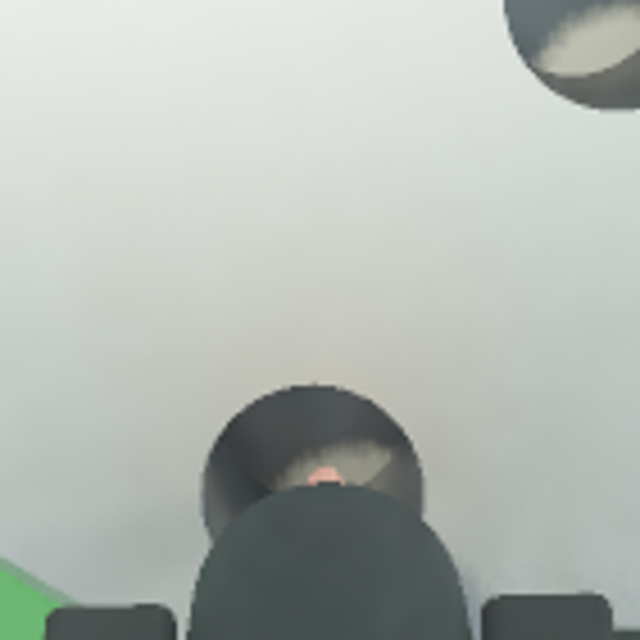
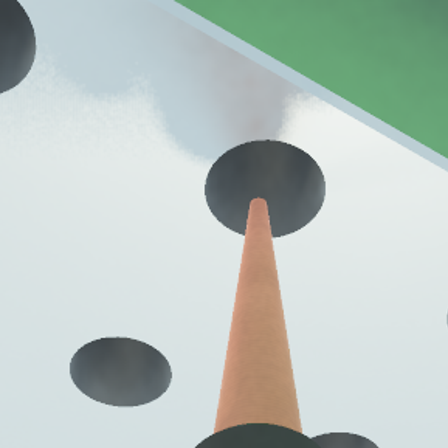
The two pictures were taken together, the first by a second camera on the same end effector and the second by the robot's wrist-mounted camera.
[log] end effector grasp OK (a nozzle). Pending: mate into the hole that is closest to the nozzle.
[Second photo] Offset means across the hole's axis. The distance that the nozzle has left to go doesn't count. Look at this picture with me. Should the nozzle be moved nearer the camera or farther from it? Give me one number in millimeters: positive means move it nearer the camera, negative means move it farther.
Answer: +1.0 mm

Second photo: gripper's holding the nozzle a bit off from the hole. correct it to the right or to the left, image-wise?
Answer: to the right

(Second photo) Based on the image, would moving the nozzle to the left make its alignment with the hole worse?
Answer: Yes
